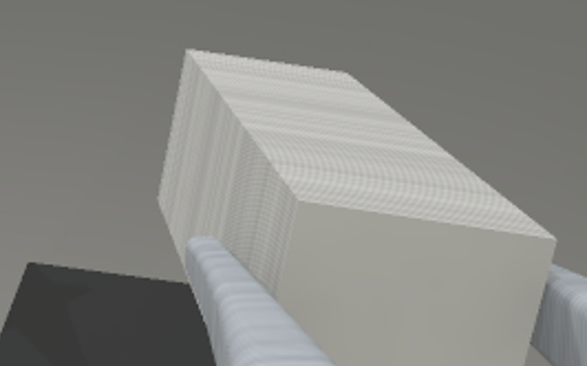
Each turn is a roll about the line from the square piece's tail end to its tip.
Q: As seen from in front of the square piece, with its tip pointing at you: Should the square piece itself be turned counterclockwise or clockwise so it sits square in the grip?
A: clockwise
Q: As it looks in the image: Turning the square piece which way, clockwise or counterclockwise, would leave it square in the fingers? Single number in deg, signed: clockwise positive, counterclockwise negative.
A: -9
